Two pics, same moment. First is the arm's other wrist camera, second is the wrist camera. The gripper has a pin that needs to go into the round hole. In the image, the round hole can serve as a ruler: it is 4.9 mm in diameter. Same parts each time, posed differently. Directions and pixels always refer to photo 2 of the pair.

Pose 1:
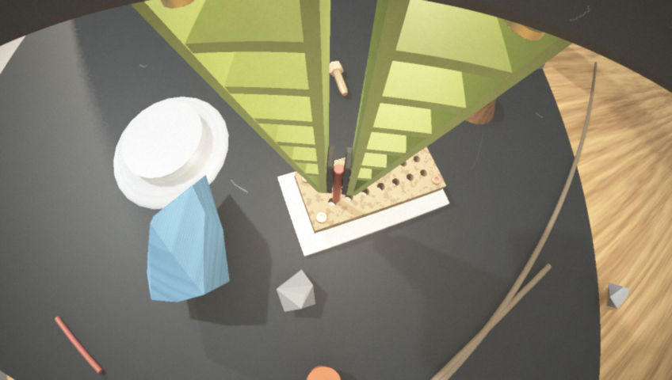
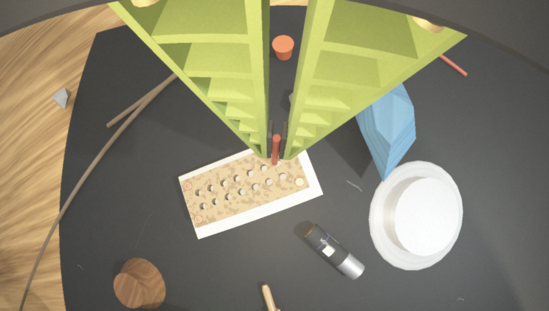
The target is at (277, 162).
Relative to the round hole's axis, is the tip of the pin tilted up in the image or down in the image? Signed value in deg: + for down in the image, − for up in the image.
6

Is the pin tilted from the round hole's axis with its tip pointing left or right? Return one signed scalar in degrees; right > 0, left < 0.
-6

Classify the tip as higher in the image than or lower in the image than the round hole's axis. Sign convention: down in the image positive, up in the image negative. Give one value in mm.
0.6

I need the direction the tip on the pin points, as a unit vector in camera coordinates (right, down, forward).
[-0.03, 0.27, 0.96]

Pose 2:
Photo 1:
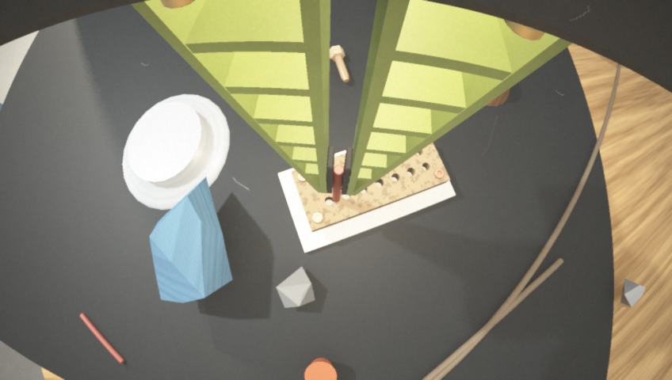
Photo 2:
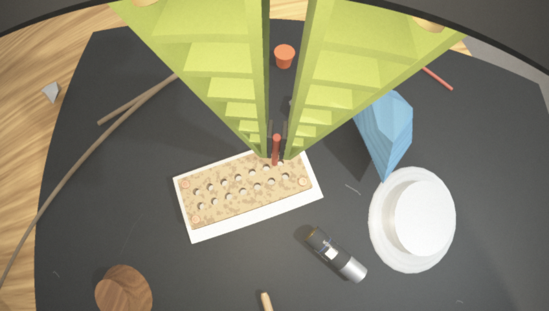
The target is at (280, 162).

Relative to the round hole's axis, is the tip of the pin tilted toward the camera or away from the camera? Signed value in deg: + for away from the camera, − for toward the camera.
0

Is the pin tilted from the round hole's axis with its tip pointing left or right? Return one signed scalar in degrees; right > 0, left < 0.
0

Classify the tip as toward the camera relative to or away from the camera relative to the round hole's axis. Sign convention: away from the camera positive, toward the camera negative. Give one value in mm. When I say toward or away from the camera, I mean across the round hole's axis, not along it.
-1.4

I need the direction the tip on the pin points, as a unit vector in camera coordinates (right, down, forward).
[-0.03, 0.28, 0.96]

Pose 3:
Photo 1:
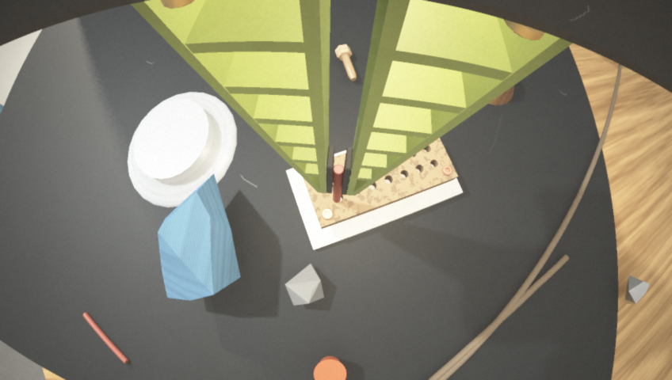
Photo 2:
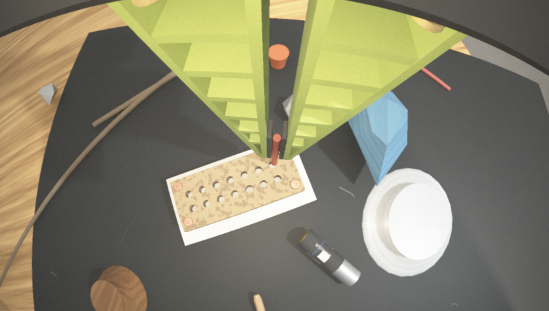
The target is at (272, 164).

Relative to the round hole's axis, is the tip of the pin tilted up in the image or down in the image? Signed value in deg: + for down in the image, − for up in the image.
0

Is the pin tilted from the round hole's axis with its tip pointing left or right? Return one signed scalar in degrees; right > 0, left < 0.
0

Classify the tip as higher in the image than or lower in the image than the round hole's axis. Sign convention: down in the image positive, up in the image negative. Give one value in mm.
-1.2

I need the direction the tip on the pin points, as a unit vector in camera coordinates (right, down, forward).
[-0.04, 0.27, 0.96]

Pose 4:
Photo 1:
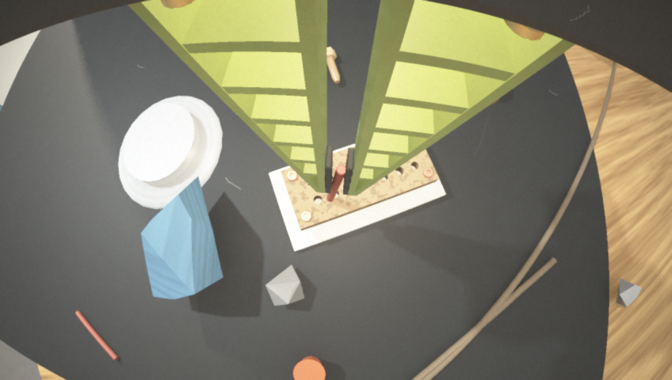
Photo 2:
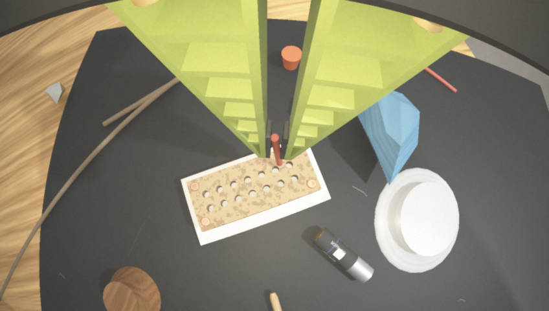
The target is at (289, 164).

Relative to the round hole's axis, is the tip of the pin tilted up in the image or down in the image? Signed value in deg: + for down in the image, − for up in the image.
1

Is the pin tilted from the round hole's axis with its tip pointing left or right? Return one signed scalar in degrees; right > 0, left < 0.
5

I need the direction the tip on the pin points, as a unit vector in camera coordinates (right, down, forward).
[0.06, 0.28, 0.96]

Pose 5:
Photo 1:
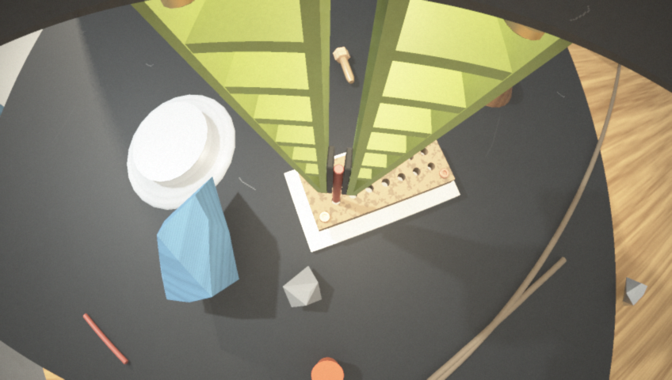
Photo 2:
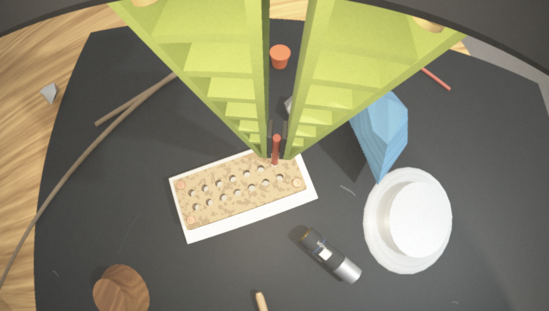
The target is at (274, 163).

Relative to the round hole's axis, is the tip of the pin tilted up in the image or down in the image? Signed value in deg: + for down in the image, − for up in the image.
0

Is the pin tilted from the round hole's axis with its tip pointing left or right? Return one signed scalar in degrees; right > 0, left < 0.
0

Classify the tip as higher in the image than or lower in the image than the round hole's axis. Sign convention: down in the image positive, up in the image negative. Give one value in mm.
0.0

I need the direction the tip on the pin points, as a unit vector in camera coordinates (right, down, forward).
[-0.03, 0.27, 0.96]

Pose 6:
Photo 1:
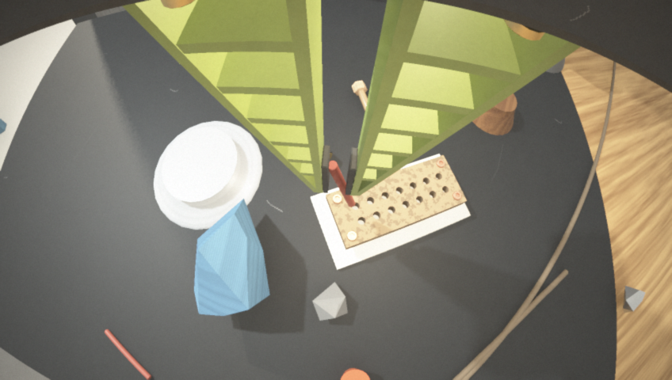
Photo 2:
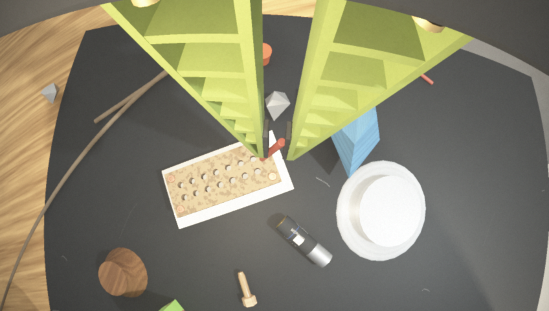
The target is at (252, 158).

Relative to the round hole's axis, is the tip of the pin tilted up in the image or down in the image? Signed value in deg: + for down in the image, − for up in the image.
0

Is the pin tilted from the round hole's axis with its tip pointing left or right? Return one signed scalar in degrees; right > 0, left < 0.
-14

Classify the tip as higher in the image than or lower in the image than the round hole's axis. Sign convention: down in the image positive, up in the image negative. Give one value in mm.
3.5

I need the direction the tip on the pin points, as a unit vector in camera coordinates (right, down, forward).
[-0.26, 0.17, 0.95]
